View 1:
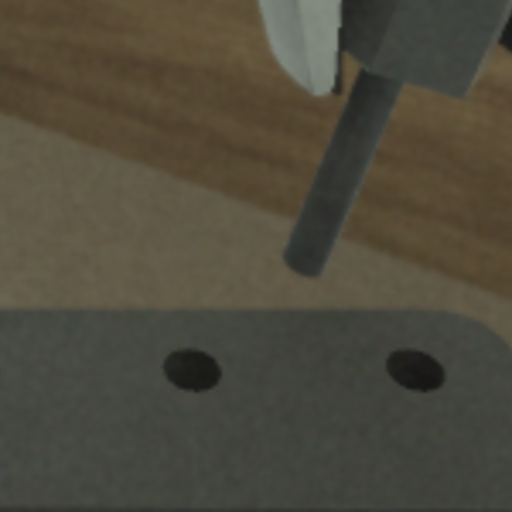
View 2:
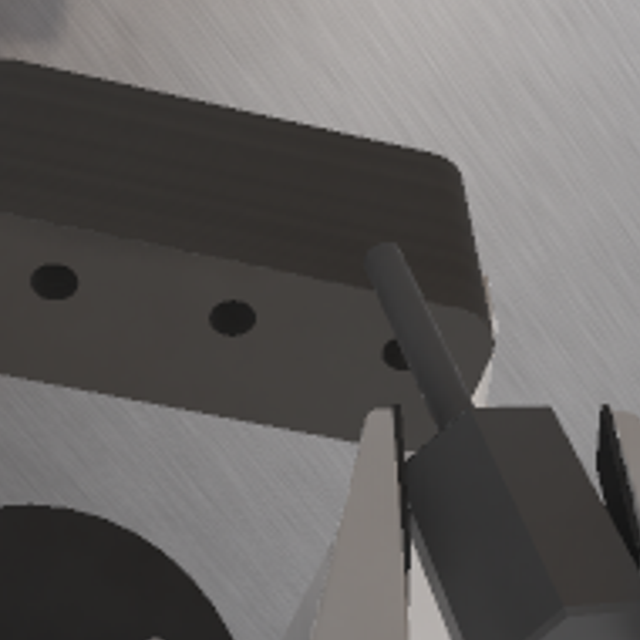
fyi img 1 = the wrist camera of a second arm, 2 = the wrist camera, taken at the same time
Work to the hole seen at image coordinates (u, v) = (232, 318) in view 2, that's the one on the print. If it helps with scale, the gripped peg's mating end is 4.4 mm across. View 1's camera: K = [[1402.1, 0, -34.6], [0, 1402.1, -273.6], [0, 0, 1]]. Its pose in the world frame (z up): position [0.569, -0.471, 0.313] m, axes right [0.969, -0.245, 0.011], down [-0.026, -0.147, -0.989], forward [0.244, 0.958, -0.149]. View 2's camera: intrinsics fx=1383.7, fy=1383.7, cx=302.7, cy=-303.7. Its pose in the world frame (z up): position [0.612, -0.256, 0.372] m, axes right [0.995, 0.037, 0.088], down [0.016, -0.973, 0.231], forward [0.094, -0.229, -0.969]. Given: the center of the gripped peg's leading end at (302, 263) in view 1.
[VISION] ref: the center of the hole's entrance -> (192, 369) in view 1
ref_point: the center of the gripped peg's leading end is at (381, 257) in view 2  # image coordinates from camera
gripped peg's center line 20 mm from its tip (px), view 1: (373, 96)
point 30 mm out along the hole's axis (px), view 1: (209, 86)
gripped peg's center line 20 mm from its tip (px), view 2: (452, 411)
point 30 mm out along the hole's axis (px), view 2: (227, 571)
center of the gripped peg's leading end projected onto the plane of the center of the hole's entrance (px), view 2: (380, 251)
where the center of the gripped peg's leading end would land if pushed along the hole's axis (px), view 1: (302, 270)

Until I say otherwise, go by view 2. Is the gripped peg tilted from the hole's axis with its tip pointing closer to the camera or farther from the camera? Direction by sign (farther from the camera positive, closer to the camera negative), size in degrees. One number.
-4

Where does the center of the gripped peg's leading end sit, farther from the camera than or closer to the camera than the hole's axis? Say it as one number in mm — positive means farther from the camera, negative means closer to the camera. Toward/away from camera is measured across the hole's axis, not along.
-8.7

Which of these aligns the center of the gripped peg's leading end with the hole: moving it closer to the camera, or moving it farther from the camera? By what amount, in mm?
8.7 mm farther

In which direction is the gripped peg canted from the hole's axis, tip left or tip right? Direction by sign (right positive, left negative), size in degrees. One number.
-16

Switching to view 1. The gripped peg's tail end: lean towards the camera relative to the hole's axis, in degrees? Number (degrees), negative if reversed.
-5

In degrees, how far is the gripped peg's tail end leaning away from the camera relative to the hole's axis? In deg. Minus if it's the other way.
5

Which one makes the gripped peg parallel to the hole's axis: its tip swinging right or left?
right

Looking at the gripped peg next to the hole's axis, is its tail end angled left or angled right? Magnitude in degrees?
15° right
